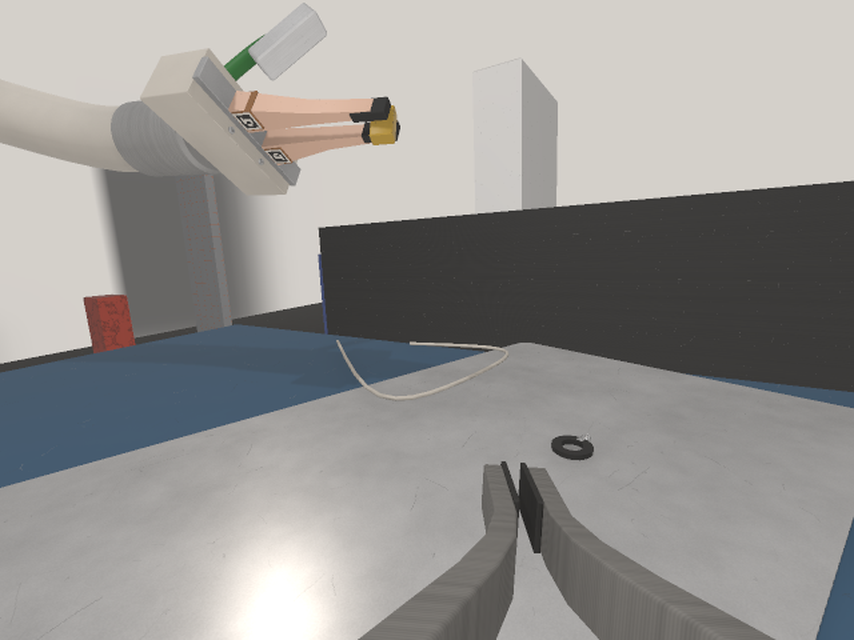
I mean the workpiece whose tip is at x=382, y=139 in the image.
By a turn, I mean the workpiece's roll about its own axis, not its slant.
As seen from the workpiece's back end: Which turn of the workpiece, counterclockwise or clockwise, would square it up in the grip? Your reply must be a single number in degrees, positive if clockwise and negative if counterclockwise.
+7
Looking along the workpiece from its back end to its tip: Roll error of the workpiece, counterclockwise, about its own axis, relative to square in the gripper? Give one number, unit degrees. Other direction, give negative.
+7
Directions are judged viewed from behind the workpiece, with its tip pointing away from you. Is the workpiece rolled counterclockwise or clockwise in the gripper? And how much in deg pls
7° counterclockwise
